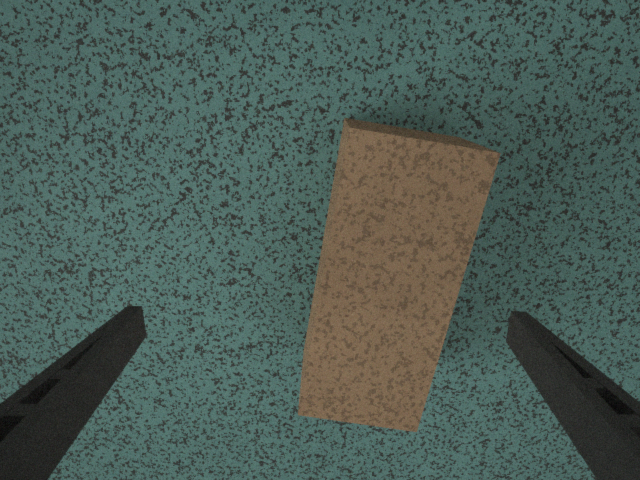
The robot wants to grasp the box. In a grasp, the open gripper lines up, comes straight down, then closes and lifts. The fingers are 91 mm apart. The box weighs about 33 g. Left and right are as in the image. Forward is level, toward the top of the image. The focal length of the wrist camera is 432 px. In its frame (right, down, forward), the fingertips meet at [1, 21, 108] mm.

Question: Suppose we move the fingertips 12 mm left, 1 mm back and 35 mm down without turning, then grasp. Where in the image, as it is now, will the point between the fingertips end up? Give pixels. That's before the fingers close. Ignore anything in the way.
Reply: [288, 270]

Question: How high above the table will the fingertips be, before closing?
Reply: 19 mm

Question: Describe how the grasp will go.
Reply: A finger hits the box on the way in.

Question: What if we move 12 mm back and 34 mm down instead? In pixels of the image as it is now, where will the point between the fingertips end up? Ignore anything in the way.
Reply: [325, 302]

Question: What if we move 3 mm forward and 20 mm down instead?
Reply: [325, 278]
